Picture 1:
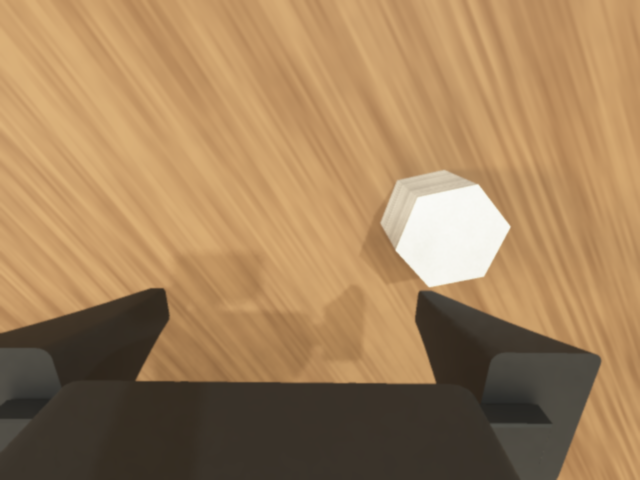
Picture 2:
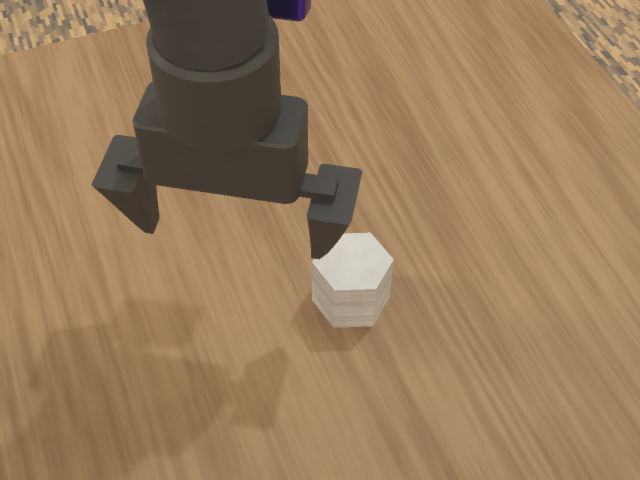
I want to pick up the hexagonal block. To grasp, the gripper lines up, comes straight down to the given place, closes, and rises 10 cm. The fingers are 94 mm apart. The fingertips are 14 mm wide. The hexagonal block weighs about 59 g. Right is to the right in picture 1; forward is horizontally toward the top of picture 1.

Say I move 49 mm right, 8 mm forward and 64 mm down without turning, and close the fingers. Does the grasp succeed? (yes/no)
yes

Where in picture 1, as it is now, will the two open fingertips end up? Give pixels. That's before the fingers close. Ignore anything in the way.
(303, 229) and (475, 231)

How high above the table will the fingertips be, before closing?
4 mm

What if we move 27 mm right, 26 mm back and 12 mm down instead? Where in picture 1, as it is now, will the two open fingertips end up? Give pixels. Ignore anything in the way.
(250, 341) and (464, 344)

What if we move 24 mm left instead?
(103, 303) and (352, 305)

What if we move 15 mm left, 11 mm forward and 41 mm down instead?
(169, 239) and (365, 241)
